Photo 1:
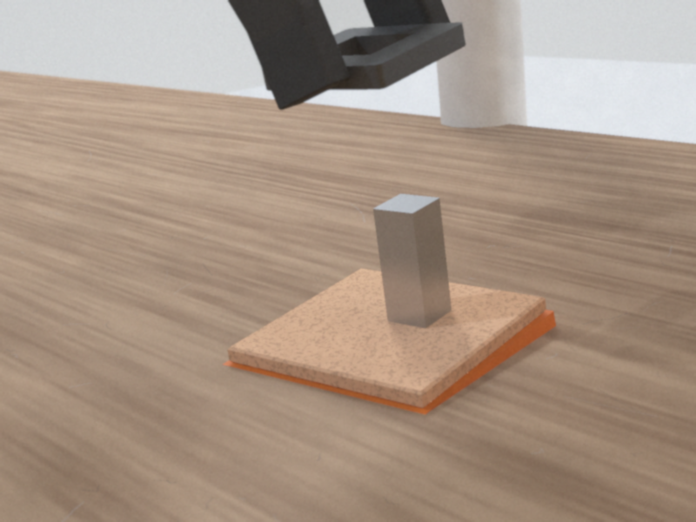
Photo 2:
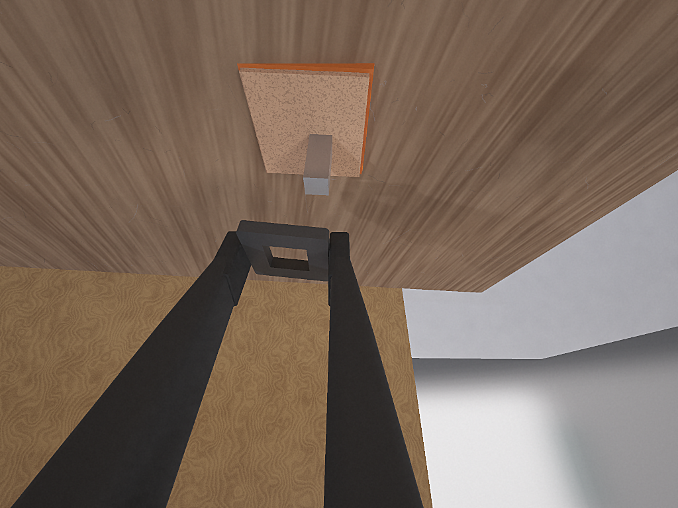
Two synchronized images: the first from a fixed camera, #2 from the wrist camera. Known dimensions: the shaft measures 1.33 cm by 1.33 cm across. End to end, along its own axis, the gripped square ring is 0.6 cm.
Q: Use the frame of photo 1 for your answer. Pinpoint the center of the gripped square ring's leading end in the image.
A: [366, 67]
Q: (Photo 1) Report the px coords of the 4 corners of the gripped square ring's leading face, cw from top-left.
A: [263, 91], [352, 49], [468, 44], [383, 90]
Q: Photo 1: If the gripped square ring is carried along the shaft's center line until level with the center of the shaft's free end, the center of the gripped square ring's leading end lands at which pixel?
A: [385, 213]
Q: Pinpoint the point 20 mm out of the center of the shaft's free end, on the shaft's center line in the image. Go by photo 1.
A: [398, 133]
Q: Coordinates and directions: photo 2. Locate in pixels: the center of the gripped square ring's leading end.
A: [289, 248]
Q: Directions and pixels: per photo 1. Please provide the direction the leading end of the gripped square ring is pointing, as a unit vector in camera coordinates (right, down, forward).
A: [0.20, 0.91, 0.37]
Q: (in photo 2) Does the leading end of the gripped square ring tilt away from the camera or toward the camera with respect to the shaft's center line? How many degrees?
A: away, 1 degree
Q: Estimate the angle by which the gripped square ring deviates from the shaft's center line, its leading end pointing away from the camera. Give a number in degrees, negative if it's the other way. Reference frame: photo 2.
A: 1
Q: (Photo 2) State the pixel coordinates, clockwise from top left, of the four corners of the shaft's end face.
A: [303, 177], [328, 178], [328, 195], [305, 194]
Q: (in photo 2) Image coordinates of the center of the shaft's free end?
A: [316, 186]
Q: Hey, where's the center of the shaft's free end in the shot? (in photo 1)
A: [406, 203]
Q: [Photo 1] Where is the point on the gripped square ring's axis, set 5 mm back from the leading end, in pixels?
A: [362, 49]
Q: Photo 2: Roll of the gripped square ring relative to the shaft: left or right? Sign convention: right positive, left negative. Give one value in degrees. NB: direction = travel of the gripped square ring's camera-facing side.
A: 0
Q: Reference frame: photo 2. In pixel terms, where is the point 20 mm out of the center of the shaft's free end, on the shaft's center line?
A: [312, 216]
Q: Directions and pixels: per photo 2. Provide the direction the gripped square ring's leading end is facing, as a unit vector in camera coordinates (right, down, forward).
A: [0.11, -0.85, 0.52]
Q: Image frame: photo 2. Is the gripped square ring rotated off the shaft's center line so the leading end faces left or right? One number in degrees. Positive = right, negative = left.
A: 4
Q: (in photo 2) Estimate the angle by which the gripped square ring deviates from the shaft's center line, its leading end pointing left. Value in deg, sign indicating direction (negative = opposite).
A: -4
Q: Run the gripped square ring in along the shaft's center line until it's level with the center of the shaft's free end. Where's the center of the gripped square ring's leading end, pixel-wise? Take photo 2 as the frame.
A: [299, 185]
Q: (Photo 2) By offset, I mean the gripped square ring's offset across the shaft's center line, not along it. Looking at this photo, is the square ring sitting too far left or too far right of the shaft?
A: It's sitting too far left.
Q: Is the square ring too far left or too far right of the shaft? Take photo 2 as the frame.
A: left
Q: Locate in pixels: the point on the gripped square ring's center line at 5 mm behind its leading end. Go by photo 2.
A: [287, 257]
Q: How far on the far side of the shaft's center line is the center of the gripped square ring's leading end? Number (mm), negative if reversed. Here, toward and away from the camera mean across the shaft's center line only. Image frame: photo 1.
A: -6.9
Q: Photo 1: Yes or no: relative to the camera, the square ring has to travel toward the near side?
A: No
